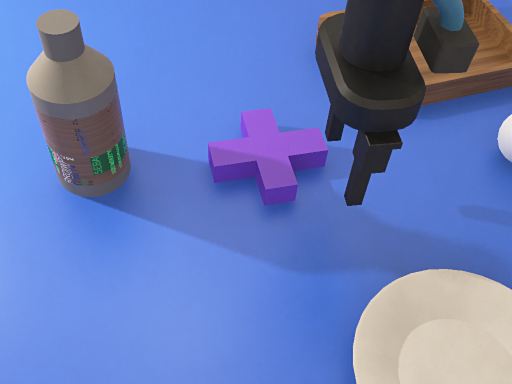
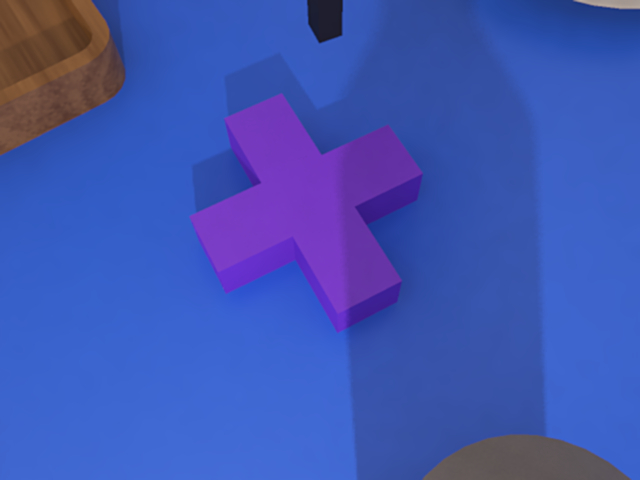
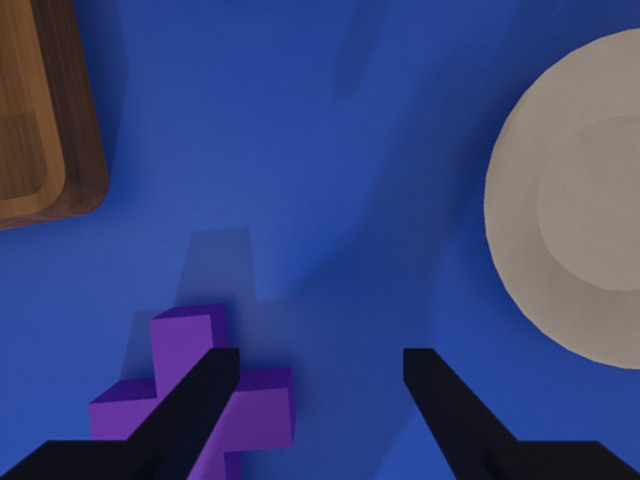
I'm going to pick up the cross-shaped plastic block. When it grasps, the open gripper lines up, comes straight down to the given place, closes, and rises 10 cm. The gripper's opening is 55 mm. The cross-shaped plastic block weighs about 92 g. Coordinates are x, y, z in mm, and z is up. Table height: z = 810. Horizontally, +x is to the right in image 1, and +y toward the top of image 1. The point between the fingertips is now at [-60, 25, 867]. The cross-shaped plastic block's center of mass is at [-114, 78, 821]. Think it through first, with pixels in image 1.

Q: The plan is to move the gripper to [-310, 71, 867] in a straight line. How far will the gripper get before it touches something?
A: Path of the gripper's tip: [341, 168] to [28, 114]
Height above the table: 57 mm to 57 mm
After 166 mm, the body of the gripper hits the bottle at [79, 28].
Answer: About 166 mm
